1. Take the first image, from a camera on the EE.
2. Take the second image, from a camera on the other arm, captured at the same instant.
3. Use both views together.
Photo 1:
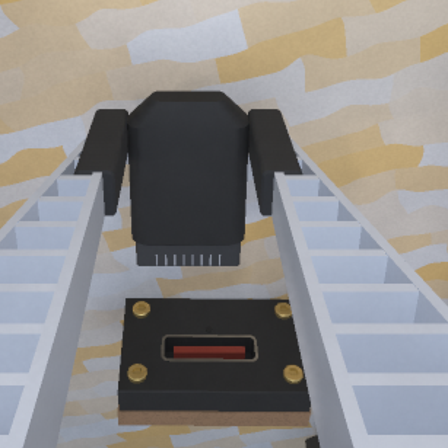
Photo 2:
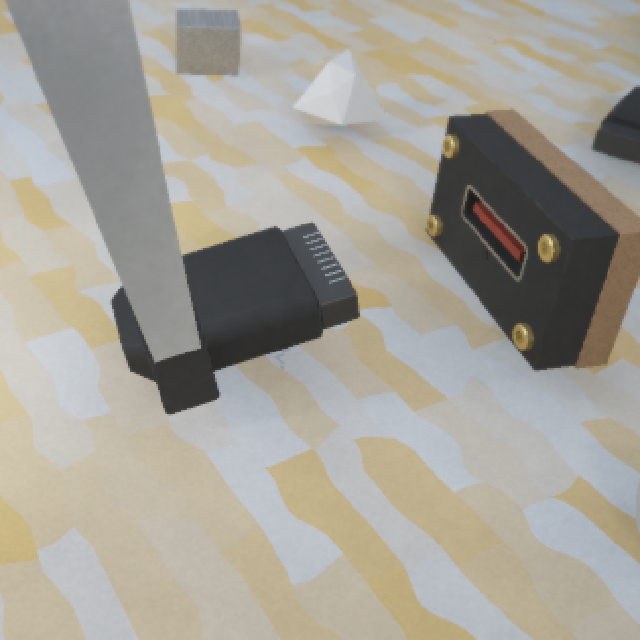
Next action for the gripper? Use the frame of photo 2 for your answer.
Swing the held connector's rear end 12° toward the top of the picture and 7° nearer to the camera, pivoting on its leading end. Shift the held connector 4.8 mm toward the top of the picture and 5.8 mm further from the camera. Then slide it straight in.
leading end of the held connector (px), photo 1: (188, 258)
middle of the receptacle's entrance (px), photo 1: (209, 347)
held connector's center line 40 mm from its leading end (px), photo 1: (188, 124)
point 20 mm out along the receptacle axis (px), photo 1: (212, 307)
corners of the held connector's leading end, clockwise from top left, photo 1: (138, 250), (238, 250), (240, 266), (136, 266)
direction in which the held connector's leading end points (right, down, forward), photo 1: [0.00, 0.91, 0.40]
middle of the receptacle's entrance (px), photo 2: (492, 230)
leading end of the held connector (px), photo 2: (335, 267)
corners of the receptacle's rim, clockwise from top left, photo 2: (468, 186), (526, 249), (518, 279), (462, 213)
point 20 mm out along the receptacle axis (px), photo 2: (411, 238)
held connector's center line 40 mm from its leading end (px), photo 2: (155, 324)
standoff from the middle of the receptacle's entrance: 40.6 mm
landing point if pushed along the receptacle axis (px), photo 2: (507, 250)
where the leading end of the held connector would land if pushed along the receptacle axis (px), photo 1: (185, 346)
